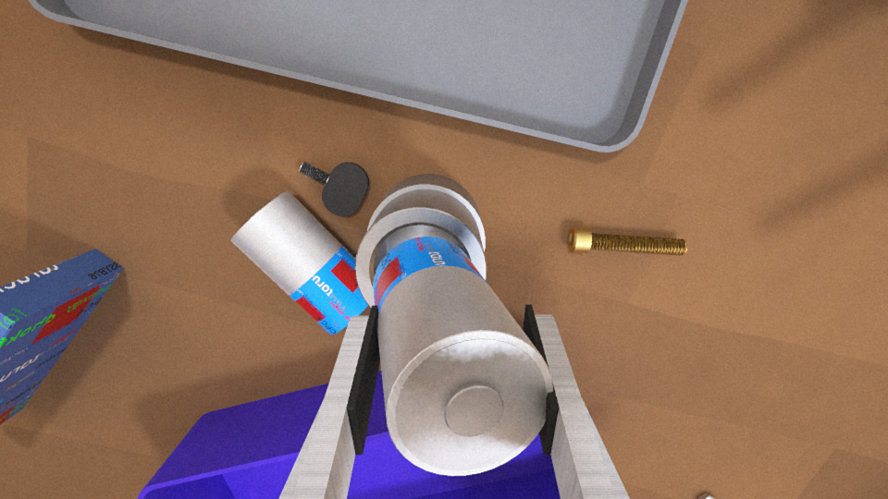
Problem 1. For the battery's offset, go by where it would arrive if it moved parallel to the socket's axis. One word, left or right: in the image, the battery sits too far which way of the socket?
right
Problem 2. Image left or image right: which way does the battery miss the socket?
Image right
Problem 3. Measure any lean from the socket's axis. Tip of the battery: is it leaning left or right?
Left.
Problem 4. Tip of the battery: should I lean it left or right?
Right.
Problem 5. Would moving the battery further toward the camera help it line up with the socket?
No
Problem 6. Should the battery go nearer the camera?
No
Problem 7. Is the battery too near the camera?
Yes
